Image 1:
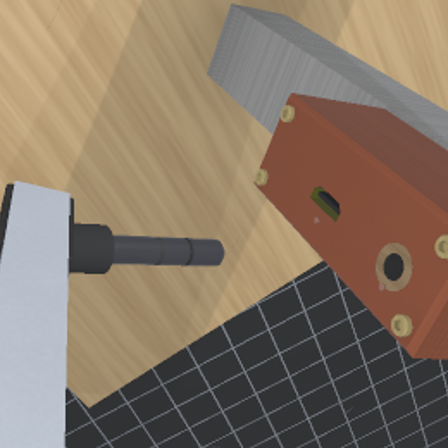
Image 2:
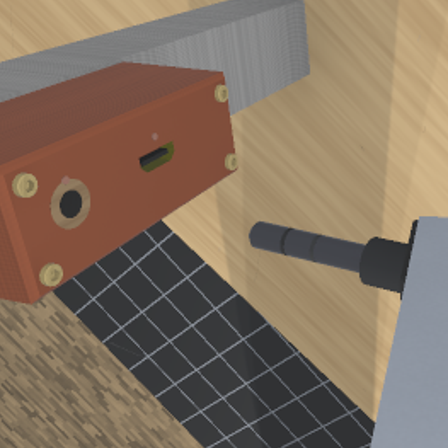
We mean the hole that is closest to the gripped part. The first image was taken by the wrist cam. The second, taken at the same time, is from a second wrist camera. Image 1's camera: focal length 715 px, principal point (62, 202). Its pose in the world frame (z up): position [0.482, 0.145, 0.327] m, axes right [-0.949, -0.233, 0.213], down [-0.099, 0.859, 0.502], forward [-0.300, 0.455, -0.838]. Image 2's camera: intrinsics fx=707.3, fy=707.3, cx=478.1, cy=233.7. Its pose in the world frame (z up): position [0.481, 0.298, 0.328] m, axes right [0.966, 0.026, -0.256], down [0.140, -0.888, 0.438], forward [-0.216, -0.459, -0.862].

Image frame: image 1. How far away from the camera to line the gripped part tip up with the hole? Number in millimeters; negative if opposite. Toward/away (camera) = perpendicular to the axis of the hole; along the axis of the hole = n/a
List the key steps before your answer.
Image 1: leading end at (218, 252), hole at (393, 266)
Image 2: leading end at (255, 233), hole at (71, 204)
Let g be the gap along the axis, d the offset away from image 1's camera, and s the offset downward in image 1
s ≈ 0.3 mm
In image 1 it looks 36.9 mm out along the axis: 0.74 g + 0.68 d = 36.9
In image 2 it looks 0.3 mm across the axis (down is positive): -0.89 d - 0.47 s = 0.3
Solving: g = 50.3 mm, d = -0.5 mm
=> +0.5
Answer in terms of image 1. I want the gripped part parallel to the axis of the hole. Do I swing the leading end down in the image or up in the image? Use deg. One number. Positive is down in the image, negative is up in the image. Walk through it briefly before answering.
Leading end at (218, 252)
30 mm back along its center line: (103, 249)
If it were straight, that would be at (98, 242)
The difference has a component of 6.3 px down in the image
At about 4.59 px/mm, that's 6.3 / 4.59 = 1.4 mm
Its tail end leans asin(1.4 / 30) = 3° that way, so its leading end points up in the image
=> +3
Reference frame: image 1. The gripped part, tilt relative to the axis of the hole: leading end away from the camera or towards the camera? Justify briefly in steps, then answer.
If it were straight, the gripped part would be seen about 60° from end-on
It's seen about 54° from end-on
Its tail end leans 60 - 54 = 6° towards the camera, so its leading end points away from the camera
=> away
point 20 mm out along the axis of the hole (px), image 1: (327, 261)
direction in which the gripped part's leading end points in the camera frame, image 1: [0.92, 0.05, 0.39]
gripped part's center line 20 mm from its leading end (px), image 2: (331, 251)
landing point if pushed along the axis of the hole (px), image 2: (69, 204)
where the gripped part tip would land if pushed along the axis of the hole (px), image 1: (394, 268)
